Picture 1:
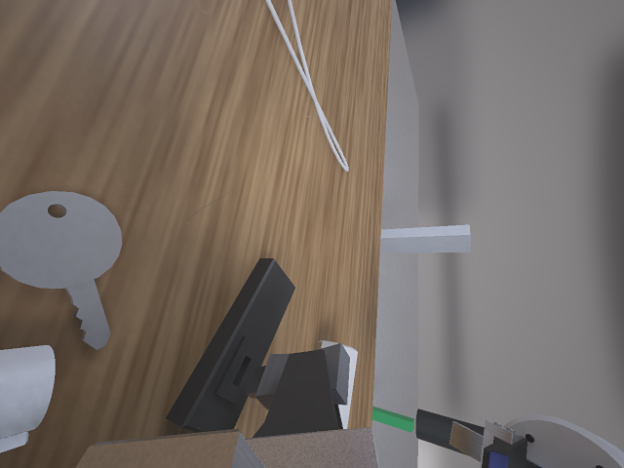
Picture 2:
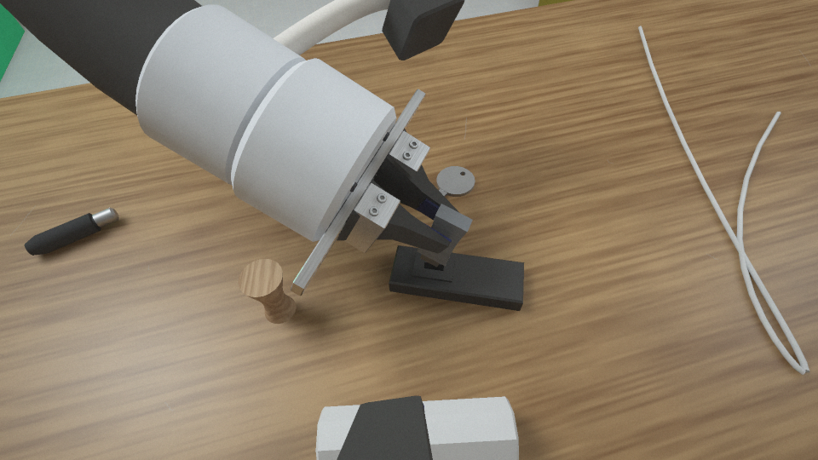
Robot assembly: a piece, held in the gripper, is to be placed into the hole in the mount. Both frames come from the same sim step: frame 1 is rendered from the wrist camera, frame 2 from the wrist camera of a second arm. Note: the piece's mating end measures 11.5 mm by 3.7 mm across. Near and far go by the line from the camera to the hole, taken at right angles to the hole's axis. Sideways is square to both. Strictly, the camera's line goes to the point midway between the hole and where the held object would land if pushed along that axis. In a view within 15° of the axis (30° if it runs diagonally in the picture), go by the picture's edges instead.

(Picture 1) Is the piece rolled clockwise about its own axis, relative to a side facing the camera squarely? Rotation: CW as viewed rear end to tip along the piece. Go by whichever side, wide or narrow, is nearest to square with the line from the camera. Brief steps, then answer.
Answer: Across its tip, its midline runs from (248, 395) to (257, 370)
Square to the camera, that would run from (252, 397) to (253, 367)
So it's rolled about 34° clockwise
So: Yes

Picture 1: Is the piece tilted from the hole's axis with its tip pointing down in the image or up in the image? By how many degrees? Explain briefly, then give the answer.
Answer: Tip at (253, 382)
30 mm back along its center line: (314, 375)
If it were straight, that would be at (312, 402)
The difference has a component of 26.5 px up in the image
At about 3.04 px/mm, that's 26.5 / 3.04 = 8.7 mm
Its rear end leans asin(8.7 / 30) = 17° that way, so its tip points down in the image
So: Down, 17°

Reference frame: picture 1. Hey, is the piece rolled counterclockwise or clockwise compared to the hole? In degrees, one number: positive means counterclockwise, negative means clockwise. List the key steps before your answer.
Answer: Across its tip, its midline runs from (248, 395) to (257, 370)
Matched to the hole, that would run from (249, 396) to (256, 368)
So it's rolled about 13° clockwise
So: -13
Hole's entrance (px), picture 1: (242, 370)
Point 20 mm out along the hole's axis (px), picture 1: (277, 381)
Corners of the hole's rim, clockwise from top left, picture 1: (246, 355), (251, 359), (238, 387), (232, 383)
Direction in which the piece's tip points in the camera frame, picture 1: [-0.88, 0.30, 0.36]
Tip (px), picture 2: (429, 260)
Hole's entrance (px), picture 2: (433, 266)
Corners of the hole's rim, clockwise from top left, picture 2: (424, 262), (444, 264), (443, 271), (423, 268)
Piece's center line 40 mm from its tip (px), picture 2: (452, 220)
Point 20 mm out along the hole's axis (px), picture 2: (434, 248)
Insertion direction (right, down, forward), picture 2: [0.02, 0.59, 0.81]
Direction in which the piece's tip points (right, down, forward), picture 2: [-0.27, 0.58, 0.77]
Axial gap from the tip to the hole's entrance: 7.6 mm
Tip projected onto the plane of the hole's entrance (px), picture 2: (429, 267)
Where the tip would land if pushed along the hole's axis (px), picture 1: (240, 377)
